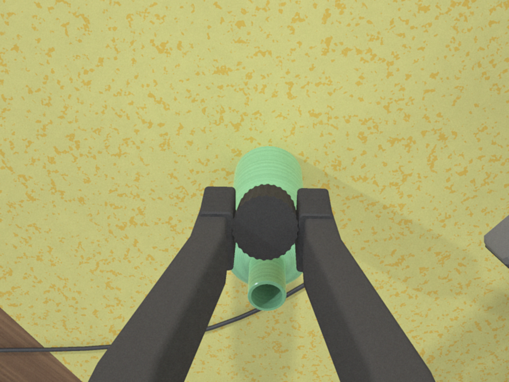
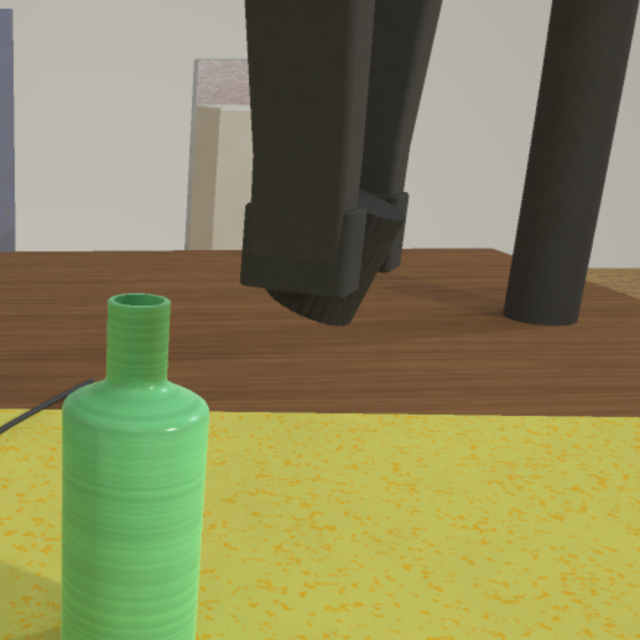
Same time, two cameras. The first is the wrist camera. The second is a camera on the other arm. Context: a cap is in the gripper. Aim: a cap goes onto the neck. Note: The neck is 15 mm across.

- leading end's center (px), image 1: (266, 212)
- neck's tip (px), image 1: (266, 296)
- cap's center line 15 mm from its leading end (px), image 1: (265, 221)
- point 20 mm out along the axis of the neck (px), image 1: (266, 333)
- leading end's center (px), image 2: (307, 302)
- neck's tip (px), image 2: (139, 300)
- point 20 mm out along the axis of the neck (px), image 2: (142, 215)
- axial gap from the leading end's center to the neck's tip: 4.8 mm
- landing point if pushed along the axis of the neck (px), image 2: (305, 324)
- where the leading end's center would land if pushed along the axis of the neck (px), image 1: (266, 205)
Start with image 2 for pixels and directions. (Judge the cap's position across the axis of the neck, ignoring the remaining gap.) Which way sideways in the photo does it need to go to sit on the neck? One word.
left
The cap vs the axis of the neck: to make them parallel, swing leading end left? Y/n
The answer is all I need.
no
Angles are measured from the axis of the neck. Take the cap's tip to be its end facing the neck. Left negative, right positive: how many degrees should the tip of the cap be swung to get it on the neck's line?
19°
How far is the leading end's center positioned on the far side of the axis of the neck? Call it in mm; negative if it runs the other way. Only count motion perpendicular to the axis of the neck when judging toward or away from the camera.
-16.4
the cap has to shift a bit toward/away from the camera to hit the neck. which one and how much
away, 16.4 mm
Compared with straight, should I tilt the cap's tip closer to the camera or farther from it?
Closer to the camera.
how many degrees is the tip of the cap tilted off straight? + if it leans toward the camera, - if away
-8°
